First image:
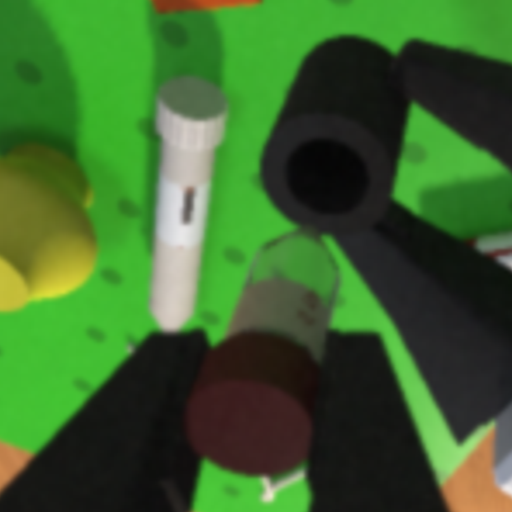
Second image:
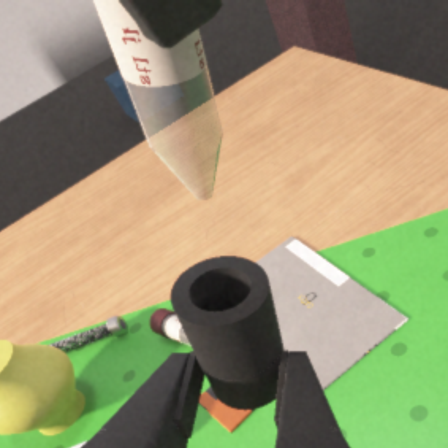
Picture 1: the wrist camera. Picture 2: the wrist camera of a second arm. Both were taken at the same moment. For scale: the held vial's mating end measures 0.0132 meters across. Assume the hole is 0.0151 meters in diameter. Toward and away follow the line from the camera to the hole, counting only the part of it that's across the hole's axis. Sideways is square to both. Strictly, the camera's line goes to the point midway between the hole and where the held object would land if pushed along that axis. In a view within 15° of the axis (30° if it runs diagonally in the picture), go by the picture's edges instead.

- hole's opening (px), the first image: (327, 177)
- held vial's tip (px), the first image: (308, 234)
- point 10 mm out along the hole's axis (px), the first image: (318, 205)
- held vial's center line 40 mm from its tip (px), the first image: (260, 394)
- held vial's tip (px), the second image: (204, 195)
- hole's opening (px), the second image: (220, 288)
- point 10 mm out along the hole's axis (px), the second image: (209, 256)
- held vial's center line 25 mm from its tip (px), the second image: (159, 52)
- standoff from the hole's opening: 25 mm
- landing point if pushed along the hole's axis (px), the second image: (232, 285)
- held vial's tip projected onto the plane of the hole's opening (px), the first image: (331, 162)

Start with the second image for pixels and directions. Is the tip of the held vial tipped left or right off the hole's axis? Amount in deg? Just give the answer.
0°

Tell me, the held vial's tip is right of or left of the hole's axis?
right

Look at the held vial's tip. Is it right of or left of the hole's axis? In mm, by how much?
right, 3 mm

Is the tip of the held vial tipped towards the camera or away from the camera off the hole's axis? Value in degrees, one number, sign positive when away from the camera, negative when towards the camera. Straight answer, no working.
0

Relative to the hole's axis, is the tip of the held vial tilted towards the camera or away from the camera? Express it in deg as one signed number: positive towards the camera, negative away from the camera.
0
